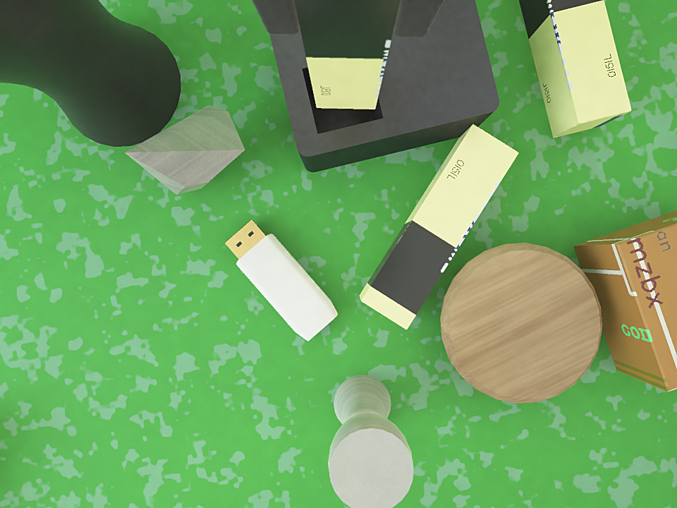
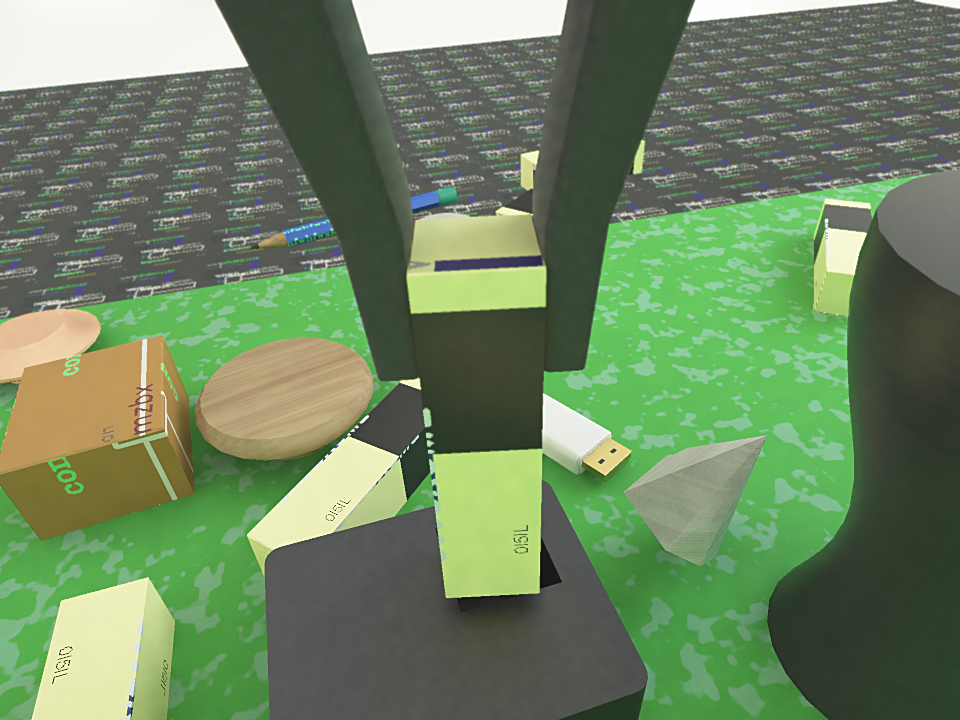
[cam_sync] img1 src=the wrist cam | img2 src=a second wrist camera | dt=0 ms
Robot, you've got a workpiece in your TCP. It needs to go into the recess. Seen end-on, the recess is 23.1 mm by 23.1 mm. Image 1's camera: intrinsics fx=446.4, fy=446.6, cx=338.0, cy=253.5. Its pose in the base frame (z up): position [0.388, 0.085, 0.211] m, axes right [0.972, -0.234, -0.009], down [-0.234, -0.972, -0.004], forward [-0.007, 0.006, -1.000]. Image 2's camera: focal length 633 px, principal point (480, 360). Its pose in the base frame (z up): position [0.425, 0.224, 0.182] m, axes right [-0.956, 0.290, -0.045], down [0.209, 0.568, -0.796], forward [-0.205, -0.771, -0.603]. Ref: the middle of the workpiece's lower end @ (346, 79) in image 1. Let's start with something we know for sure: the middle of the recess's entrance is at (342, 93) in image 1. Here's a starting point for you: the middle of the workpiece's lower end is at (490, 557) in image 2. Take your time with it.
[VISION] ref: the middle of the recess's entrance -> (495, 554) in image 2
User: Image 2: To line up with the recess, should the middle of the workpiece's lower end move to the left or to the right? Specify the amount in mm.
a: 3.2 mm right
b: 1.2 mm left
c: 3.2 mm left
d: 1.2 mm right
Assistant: d
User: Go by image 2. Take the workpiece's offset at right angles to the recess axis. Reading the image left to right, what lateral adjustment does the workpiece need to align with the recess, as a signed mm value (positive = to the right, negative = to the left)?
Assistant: +1.2 mm
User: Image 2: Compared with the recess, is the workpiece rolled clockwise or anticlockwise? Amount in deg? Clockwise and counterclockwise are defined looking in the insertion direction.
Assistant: Clockwise, 15°
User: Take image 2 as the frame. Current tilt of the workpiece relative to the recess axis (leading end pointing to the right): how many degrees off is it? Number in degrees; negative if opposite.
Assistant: 0
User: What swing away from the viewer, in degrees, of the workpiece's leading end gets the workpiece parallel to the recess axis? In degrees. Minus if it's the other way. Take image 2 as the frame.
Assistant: 2
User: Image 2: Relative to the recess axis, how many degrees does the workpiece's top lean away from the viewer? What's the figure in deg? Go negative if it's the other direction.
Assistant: 2
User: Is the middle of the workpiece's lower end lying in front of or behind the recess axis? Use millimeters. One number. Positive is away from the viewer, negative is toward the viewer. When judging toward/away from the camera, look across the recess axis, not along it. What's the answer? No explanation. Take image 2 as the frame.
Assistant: -3.4
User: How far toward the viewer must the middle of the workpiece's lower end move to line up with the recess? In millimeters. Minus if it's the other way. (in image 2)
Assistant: -3.4
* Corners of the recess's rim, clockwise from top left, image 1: (301, 68), (367, 52), (383, 118), (317, 134)
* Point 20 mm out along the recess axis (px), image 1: (342, 68)
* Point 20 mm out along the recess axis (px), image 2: (493, 496)
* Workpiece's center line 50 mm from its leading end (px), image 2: (481, 377)
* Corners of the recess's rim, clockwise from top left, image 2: (435, 528), (525, 503), (562, 582), (460, 612)
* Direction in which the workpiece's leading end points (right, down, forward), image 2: [0.04, 0.82, 0.58]
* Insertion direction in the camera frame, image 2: [0.04, 0.80, 0.60]
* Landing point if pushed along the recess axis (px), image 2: (491, 567)
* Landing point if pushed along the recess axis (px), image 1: (346, 83)
